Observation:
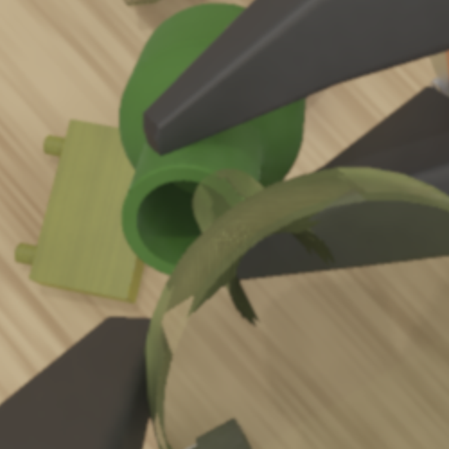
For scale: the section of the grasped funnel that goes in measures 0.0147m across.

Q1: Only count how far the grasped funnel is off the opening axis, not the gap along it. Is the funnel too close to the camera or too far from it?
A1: Too close
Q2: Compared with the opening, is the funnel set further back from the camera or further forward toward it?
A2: Further forward
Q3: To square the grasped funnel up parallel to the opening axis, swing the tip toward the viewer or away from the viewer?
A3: Toward
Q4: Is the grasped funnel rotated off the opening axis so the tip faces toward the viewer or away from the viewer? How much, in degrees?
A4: 16 degrees away
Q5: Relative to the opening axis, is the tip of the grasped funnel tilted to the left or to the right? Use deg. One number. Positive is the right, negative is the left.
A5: -13
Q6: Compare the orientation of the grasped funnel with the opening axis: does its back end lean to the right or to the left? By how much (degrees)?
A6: 13 degrees right
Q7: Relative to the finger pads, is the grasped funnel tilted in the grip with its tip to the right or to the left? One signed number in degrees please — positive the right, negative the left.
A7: -16
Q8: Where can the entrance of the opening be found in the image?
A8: [186, 224]
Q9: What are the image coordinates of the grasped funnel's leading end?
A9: [227, 202]
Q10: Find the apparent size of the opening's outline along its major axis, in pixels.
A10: 100
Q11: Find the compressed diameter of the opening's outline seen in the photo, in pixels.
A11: 86
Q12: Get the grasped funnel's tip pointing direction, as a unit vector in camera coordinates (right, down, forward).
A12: [-0.25, -0.25, 0.94]
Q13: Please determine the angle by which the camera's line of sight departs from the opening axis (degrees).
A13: 31
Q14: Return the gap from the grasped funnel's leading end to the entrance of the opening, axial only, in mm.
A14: 4.3
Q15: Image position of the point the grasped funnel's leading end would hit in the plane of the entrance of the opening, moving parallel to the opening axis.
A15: [230, 190]
